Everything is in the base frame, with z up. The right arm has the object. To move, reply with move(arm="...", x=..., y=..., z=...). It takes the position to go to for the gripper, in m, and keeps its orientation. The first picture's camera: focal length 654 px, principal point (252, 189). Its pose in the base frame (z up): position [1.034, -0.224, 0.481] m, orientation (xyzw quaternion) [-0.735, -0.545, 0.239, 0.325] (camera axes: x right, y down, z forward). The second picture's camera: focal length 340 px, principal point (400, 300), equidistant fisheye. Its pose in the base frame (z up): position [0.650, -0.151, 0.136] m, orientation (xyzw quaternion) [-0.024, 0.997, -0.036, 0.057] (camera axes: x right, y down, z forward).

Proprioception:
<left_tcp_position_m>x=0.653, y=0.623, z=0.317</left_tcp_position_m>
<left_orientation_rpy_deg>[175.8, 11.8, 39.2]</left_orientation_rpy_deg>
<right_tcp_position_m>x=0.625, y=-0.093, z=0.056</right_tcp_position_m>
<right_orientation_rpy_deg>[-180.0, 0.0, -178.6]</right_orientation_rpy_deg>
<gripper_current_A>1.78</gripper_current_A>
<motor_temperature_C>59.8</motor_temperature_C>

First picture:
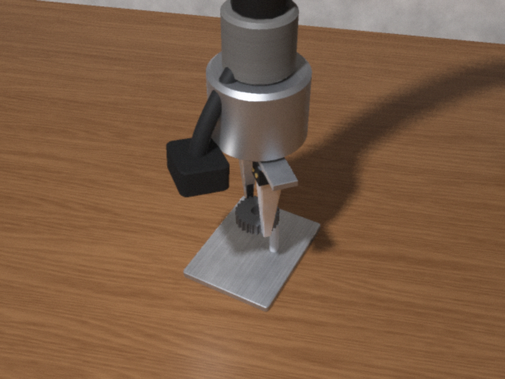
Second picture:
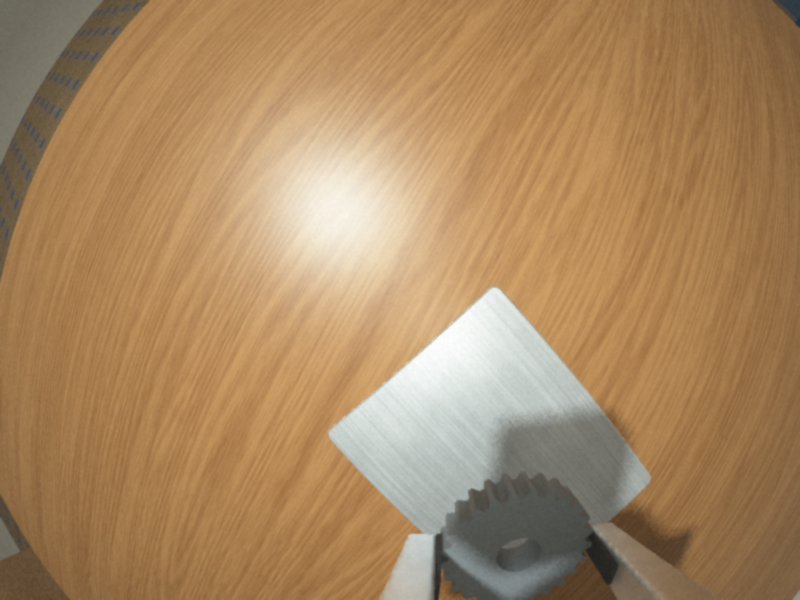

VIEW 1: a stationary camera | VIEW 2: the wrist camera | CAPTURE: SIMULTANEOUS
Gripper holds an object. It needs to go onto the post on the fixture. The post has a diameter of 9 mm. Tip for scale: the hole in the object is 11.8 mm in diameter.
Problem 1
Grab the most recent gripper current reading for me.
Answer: 1.78 A

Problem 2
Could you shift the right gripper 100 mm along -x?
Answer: move(arm="right", x=0.525, y=-0.093, z=0.056)
